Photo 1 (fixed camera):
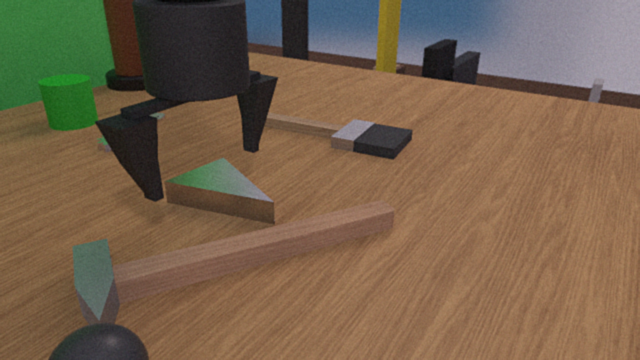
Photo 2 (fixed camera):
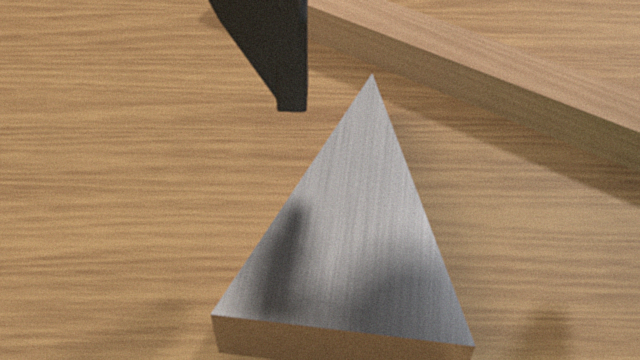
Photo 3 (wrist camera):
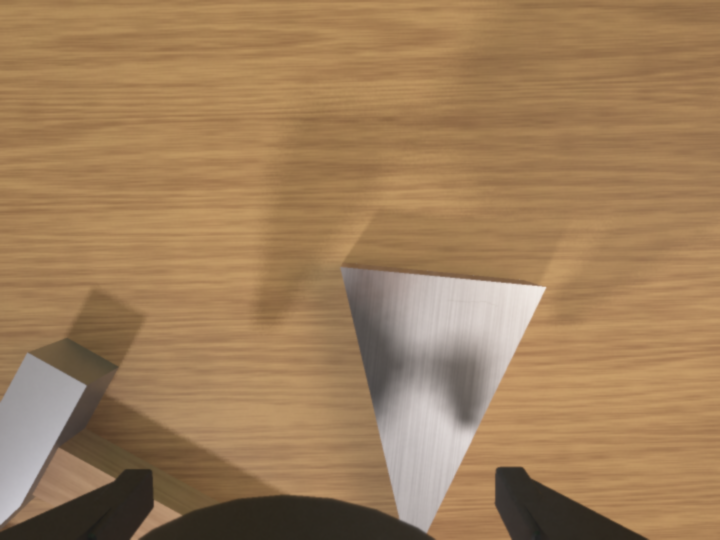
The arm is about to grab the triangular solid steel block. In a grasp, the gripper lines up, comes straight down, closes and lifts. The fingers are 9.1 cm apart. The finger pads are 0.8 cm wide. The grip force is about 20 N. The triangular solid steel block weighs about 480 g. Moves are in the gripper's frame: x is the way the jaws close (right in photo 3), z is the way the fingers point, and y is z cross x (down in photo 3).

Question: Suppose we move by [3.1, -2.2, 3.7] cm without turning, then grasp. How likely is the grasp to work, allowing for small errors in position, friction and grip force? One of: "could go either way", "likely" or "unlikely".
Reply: likely

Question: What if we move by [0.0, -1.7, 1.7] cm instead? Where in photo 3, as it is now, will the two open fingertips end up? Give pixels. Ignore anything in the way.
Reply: [176, 404] and [479, 402]

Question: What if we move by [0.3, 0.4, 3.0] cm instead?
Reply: [201, 452] and [477, 450]
